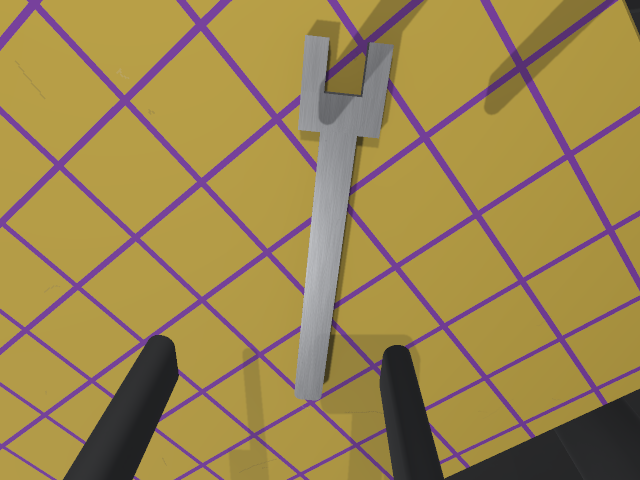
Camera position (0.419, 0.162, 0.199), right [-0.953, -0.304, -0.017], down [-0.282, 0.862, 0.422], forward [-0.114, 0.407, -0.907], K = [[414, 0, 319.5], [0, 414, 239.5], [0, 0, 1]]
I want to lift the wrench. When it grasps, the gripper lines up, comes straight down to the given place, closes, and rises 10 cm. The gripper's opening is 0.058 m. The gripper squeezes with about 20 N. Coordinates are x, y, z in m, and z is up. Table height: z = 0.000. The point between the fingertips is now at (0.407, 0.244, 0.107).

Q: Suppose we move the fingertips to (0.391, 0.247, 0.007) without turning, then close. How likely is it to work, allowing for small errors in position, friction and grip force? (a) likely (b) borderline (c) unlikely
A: a

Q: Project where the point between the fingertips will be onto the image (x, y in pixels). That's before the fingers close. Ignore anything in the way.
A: (327, 239)

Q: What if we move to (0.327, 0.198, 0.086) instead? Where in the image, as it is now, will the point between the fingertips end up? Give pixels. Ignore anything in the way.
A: (574, 272)

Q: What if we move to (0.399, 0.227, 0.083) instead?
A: (323, 279)

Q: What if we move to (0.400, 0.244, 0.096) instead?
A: (304, 344)

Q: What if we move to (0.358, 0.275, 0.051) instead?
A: (377, 355)
